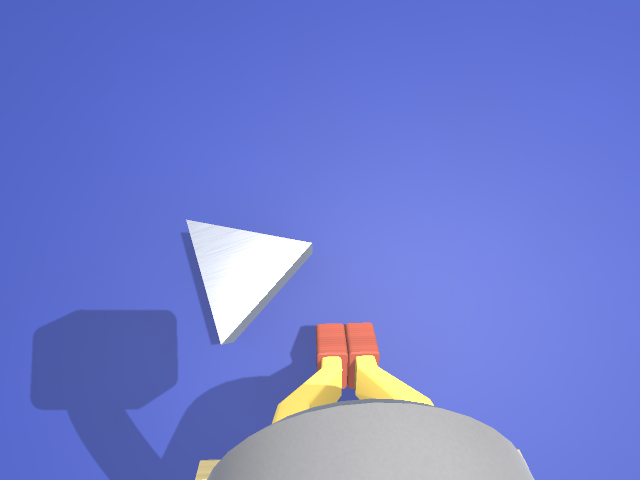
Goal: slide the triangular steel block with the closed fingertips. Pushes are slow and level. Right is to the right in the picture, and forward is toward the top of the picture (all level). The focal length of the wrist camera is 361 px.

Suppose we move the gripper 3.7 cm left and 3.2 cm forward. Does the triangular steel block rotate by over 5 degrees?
Yes.

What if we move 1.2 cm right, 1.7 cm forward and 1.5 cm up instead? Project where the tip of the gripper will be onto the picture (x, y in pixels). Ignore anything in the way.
(377, 295)
